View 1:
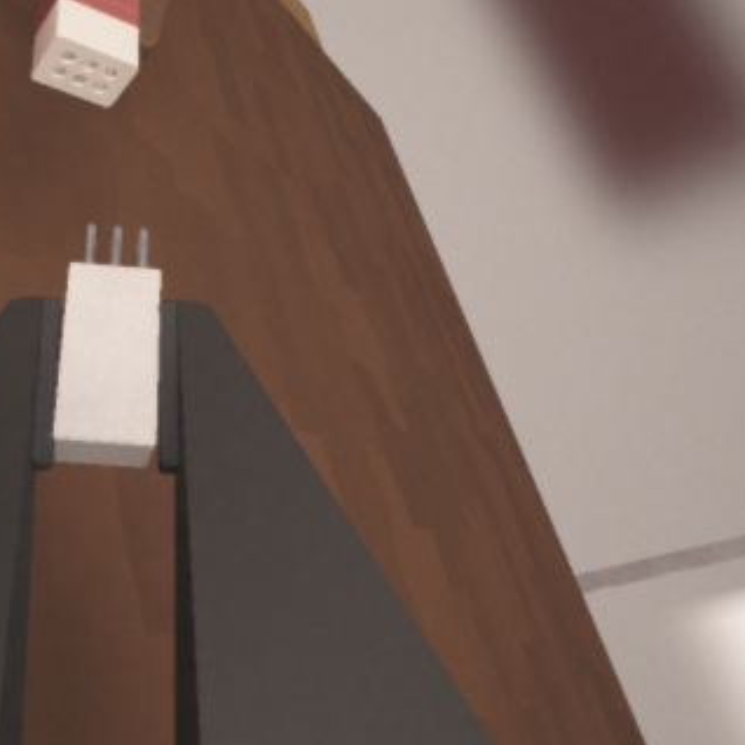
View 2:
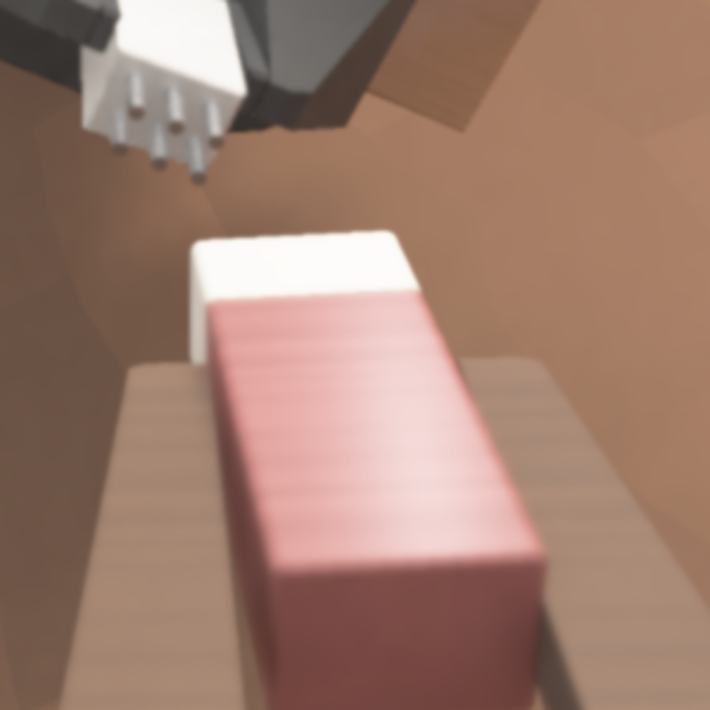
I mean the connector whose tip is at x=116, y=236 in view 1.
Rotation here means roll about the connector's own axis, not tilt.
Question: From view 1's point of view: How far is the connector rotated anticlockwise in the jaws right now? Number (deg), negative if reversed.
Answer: -3
